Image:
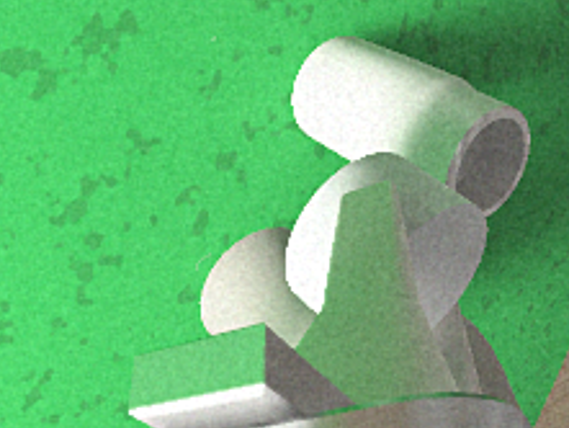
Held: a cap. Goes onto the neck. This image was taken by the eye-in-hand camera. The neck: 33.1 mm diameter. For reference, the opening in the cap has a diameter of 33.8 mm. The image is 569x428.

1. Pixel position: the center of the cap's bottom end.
(353, 228)
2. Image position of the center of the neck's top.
(491, 166)
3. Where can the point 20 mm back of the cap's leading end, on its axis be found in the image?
(421, 281)
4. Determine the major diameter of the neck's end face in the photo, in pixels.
121 px
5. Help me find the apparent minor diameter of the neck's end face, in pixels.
66 px
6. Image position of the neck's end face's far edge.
(515, 186)
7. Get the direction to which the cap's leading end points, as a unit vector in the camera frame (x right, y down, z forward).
[-0.65, -0.56, 0.51]
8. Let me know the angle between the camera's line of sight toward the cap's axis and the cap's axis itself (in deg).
57°
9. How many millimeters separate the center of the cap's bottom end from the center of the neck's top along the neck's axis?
4 mm
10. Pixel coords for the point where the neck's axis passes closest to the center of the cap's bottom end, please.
(502, 172)
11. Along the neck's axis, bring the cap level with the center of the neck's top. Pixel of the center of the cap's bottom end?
(343, 221)
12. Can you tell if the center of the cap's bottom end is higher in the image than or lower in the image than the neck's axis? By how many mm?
Lower, 29 mm
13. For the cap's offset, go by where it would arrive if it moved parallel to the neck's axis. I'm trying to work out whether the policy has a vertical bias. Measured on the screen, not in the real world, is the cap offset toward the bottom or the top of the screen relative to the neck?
Bottom
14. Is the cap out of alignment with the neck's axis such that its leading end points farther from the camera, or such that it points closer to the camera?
Closer
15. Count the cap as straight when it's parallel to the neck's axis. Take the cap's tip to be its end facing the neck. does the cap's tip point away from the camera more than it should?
no
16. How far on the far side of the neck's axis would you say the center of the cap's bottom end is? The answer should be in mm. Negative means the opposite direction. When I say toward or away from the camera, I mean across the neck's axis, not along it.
-39
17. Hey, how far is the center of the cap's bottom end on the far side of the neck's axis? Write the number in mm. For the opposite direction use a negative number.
-39
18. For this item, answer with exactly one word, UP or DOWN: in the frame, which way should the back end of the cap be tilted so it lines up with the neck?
UP
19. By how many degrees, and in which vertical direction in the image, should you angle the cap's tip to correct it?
3° down
